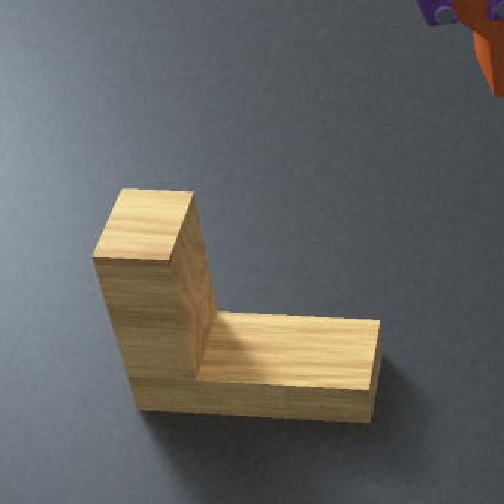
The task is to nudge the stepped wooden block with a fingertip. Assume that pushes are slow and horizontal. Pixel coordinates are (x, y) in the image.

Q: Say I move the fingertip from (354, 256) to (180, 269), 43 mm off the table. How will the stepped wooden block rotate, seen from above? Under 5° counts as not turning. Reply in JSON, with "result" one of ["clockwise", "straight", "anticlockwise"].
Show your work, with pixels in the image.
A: In the image, it goes mostly left.
The center of mass is at (213, 328). Projected to the push's height, it's at (203, 283).
The push's line passes above the center of mass.
Pushing left, above the center of mass, turns it counterclockwise.
Answer: {"result": "anticlockwise"}
